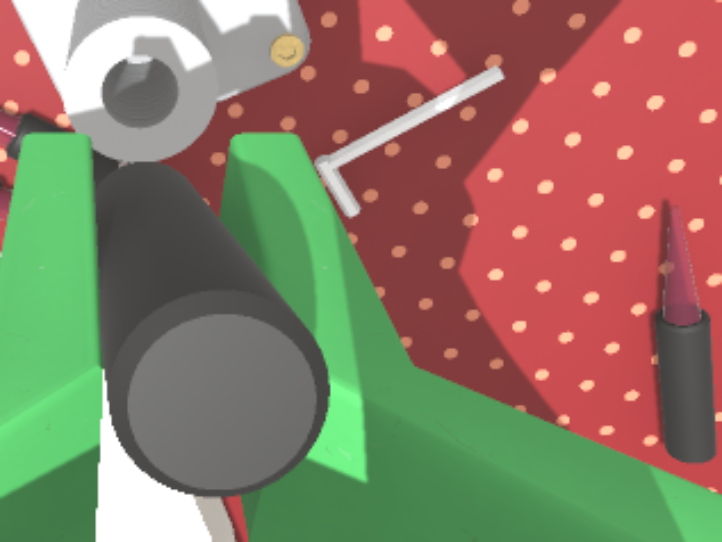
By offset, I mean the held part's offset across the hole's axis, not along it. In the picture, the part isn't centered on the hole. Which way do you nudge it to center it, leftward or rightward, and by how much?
Rightward, 3 mm
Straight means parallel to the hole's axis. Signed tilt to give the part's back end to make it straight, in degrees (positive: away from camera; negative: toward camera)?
+17°
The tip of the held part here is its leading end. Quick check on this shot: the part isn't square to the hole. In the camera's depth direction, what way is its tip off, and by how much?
Away from the camera, 17°
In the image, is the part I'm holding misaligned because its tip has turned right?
No
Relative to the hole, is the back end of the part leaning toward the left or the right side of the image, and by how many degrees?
Toward the right side, 4 degrees
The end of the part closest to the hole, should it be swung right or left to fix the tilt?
It should be swung right.
